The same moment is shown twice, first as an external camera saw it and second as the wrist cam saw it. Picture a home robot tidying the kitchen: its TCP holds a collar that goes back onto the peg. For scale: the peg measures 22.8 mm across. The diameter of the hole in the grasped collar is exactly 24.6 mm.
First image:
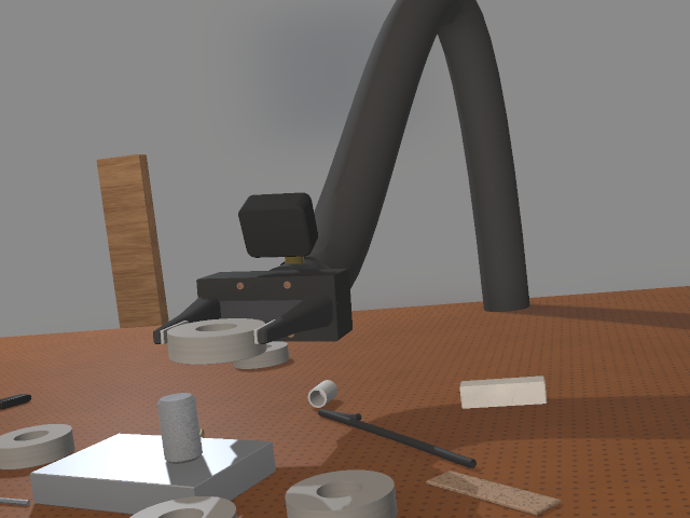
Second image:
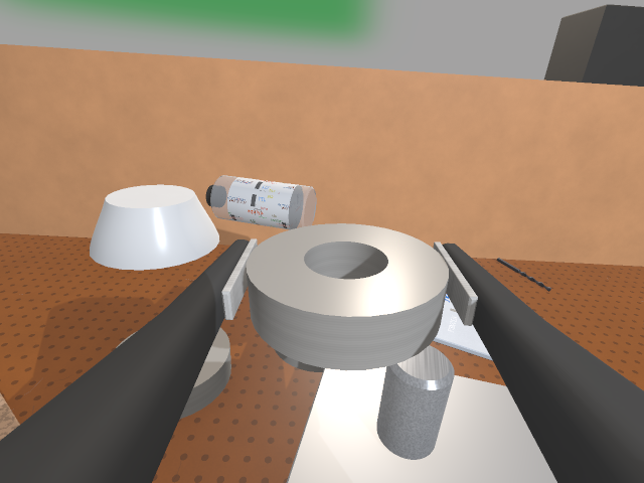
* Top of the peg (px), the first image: x=175, y=397
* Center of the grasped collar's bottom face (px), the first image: x=218, y=353
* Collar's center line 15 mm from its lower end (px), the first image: x=216, y=328
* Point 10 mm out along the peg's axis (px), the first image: x=173, y=380
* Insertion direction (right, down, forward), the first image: [0.11, 0.99, 0.10]
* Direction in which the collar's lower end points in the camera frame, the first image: [0.06, 0.99, 0.11]
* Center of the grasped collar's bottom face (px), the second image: x=344, y=303
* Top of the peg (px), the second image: x=421, y=359
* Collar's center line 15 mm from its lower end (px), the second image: x=345, y=259
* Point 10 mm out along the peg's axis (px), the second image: x=426, y=337
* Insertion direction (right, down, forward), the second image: [-0.06, 0.91, 0.40]
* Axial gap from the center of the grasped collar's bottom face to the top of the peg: 24.3 mm
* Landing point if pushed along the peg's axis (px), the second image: x=338, y=363
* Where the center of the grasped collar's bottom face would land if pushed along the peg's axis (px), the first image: x=223, y=393

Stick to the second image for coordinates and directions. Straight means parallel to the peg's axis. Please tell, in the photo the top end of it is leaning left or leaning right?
left

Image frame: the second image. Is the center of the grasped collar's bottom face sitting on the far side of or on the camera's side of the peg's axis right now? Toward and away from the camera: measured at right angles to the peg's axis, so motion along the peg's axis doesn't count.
Camera's side

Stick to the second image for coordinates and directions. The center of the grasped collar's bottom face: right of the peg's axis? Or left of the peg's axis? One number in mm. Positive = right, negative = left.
-27.6

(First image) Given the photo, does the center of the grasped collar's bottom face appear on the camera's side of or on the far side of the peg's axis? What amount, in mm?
Camera's side, 9.5 mm

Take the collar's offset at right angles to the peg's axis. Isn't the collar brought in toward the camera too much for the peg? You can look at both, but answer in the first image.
Yes
